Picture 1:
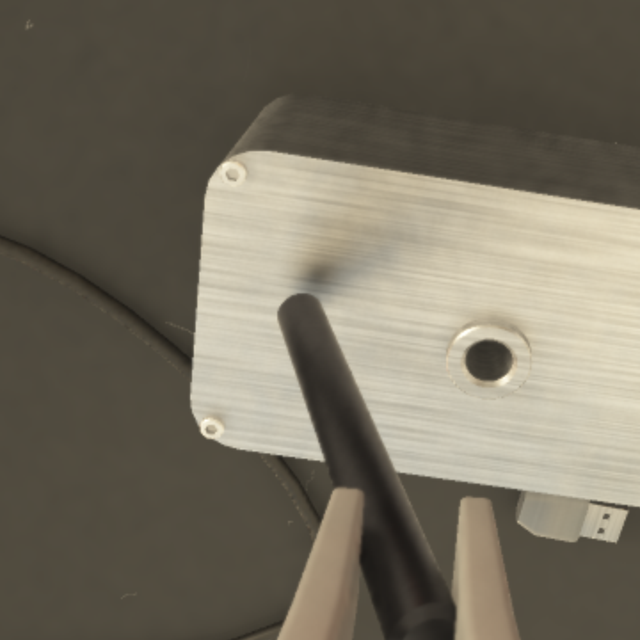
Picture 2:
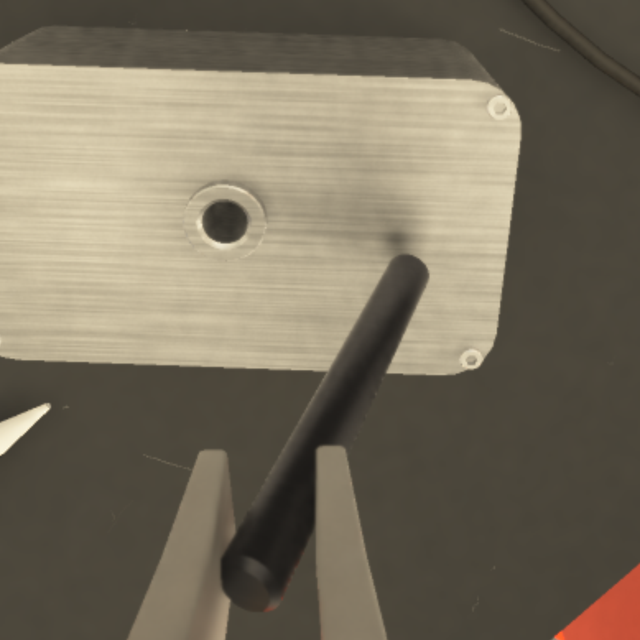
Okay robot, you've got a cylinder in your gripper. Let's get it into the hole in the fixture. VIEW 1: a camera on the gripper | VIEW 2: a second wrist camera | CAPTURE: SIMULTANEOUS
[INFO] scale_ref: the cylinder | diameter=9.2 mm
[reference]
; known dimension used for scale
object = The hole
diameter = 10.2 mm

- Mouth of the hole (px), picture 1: [489, 363]
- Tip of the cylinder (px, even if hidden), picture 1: [299, 311]
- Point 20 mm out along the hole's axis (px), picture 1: [492, 422]
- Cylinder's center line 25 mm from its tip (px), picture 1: [324, 376]
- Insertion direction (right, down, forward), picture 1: [0.02, -0.33, 0.94]
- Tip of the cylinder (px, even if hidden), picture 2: [409, 270]
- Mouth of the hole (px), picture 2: [224, 224]
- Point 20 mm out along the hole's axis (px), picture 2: [212, 267]
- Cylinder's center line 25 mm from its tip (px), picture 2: [376, 334]
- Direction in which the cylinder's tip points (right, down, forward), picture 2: [0.36, -0.35, 0.87]
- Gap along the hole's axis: 0.003 m
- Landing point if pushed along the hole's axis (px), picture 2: [408, 263]
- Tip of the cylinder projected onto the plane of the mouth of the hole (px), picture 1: [302, 302]

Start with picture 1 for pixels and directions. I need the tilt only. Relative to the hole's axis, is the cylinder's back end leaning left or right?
Right

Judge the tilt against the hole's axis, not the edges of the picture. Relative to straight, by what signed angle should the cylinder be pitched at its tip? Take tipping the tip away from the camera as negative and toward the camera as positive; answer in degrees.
+3°

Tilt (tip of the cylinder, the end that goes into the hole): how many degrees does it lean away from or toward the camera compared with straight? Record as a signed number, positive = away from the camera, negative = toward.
3°

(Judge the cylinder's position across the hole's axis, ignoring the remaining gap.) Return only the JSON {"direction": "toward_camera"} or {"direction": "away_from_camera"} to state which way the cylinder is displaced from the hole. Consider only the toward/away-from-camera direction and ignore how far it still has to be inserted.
{"direction": "toward_camera"}

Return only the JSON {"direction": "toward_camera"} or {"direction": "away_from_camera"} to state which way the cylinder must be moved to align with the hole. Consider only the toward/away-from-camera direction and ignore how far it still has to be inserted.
{"direction": "away_from_camera"}

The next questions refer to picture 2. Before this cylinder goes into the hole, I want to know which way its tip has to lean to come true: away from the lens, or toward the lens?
Away from the lens

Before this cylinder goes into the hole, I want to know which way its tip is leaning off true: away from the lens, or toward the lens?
Toward the lens
